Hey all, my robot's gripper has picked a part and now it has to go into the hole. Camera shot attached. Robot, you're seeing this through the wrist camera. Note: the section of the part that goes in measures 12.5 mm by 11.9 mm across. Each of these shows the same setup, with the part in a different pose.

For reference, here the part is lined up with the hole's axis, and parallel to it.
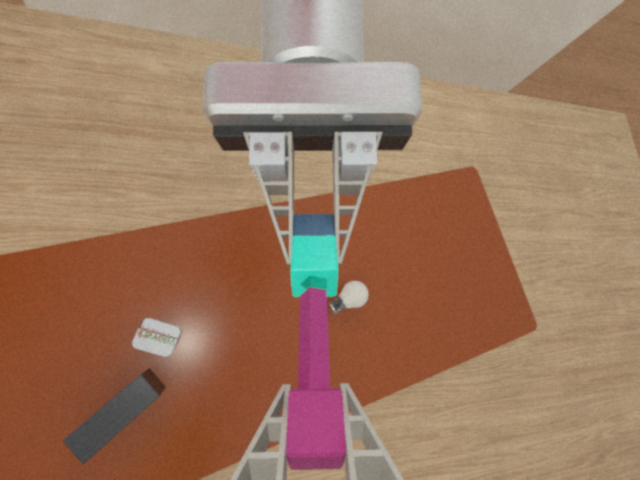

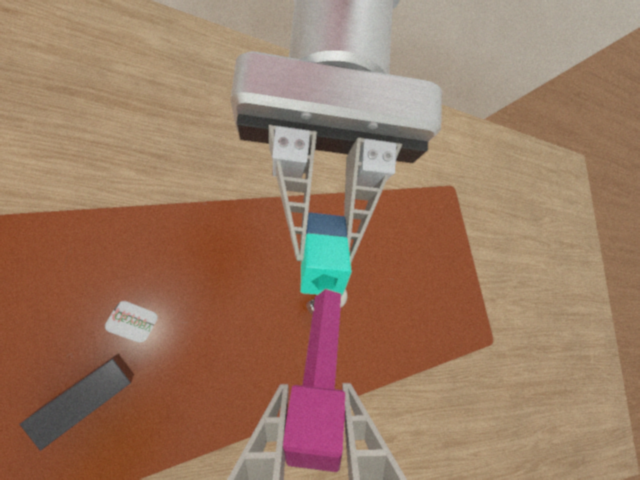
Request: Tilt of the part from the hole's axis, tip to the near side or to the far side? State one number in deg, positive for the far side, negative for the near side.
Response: 3
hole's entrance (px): [325, 282]
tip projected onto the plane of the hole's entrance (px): [328, 281]

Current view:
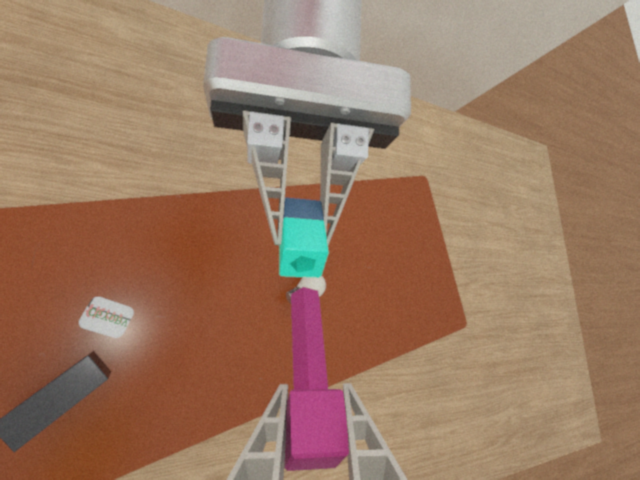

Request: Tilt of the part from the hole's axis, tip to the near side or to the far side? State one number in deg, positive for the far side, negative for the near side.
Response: 0
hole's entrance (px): [303, 264]
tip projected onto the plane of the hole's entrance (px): [303, 264]

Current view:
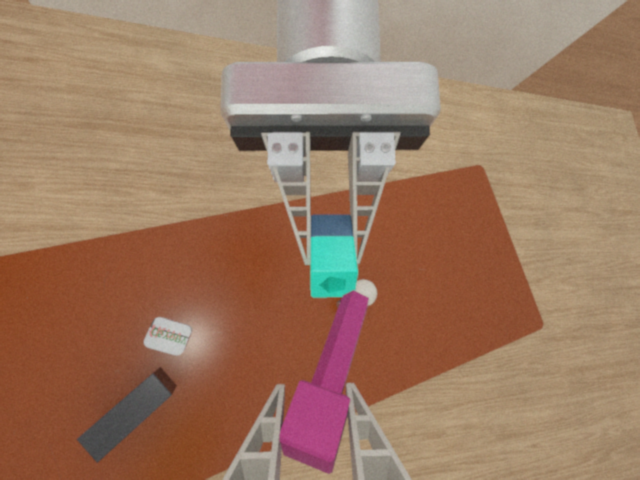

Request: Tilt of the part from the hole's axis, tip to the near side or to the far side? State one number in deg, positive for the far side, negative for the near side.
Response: 3
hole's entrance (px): [333, 284]
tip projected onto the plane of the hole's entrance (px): [355, 284]

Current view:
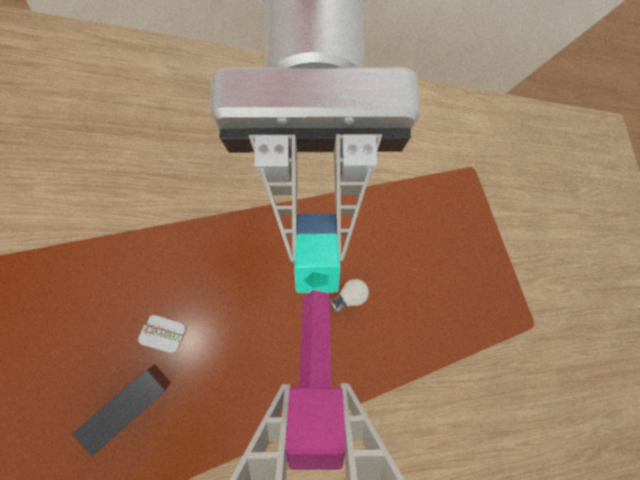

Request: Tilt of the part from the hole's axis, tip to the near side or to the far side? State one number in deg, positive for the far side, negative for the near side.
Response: 3
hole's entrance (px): [317, 280]
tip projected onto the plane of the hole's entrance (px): [317, 277]

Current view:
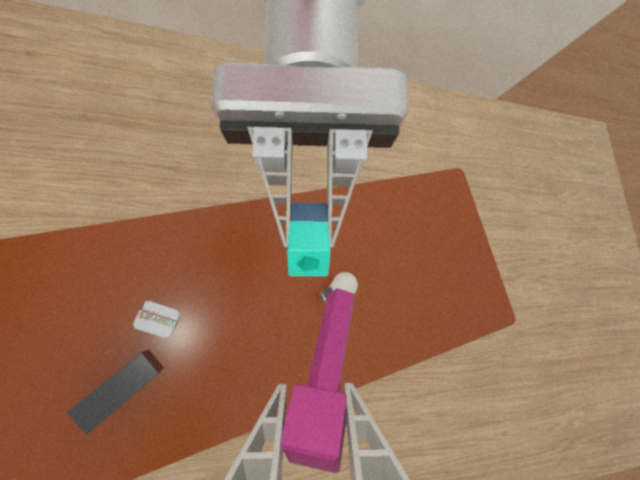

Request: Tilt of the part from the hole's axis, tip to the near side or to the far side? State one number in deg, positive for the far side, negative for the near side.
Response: 0
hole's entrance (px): [308, 264]
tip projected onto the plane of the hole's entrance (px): [338, 253]

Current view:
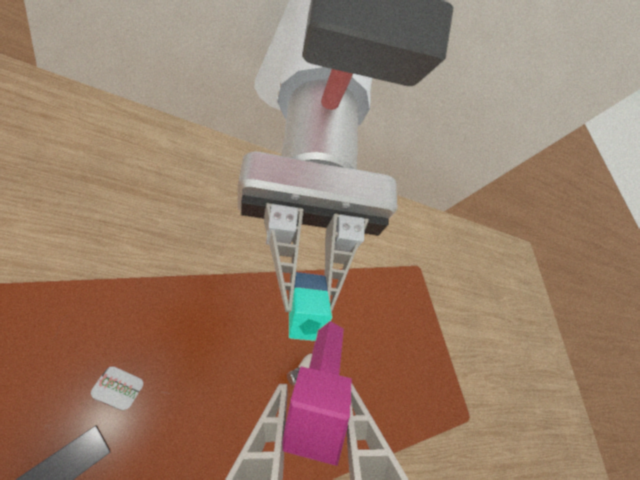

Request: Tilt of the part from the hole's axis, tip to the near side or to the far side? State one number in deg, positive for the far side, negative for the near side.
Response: 19
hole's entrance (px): [310, 327]
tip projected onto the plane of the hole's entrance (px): [326, 300]
